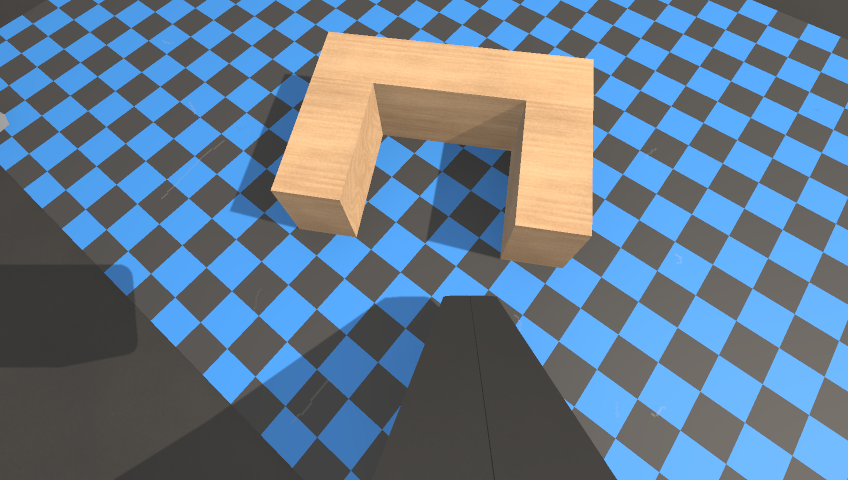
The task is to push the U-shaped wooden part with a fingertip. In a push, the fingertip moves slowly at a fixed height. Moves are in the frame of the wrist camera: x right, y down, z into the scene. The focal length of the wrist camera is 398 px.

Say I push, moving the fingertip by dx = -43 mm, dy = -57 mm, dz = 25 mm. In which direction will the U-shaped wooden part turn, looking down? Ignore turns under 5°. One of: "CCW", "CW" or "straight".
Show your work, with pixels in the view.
The push goes from [468, 306] to [339, 133].
In the view, it goes mostly up.
The center of mass is at [444, 132].
The push's line passes left of the center of mass.
Pushing up, left of the center of mass, turns it clockwise.
Answer: CW

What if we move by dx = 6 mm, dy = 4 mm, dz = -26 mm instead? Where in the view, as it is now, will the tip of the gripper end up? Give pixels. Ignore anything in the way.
[507, 345]

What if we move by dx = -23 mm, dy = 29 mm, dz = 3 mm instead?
[389, 400]

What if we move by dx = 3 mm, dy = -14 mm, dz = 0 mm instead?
[479, 257]

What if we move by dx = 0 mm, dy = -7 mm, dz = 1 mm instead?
[468, 281]

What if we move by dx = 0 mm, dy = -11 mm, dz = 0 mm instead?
[468, 268]
